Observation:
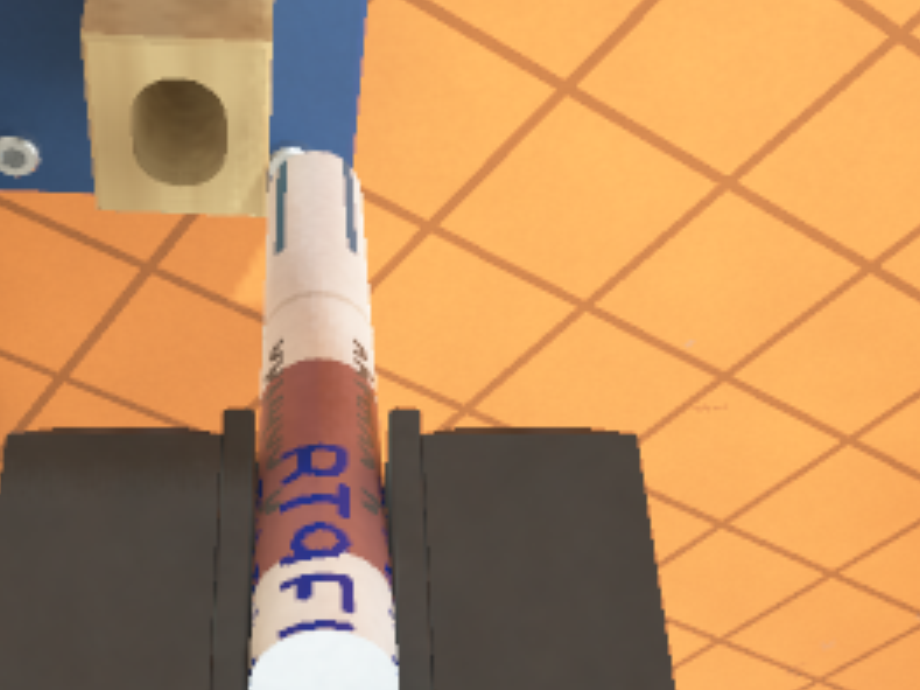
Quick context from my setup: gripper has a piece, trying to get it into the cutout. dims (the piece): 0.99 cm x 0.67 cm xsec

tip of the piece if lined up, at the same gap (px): (175, 186)
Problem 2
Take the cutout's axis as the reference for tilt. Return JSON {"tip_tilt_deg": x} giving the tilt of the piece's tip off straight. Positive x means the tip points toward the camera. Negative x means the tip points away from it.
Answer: {"tip_tilt_deg": -18.6}
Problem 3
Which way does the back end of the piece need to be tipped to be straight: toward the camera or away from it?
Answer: The back end needs to be tipped away from the camera.
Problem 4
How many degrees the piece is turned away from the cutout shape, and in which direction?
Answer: 3.0° counterclockwise
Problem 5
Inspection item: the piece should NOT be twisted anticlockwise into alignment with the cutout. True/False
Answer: True
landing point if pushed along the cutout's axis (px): (315, 164)
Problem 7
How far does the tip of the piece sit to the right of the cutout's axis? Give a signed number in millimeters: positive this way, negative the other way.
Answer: 10.2
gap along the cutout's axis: 5.5 mm
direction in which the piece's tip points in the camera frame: [-0.01, -0.59, 0.81]
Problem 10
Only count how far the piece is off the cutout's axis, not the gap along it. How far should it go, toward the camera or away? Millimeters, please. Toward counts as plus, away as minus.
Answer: +2.1 mm
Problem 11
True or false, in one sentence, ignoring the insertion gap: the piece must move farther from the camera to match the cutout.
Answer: False, it must not move farther from the camera.
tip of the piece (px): (314, 215)
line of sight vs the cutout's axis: 40.8 deg
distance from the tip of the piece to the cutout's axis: 10.4 mm
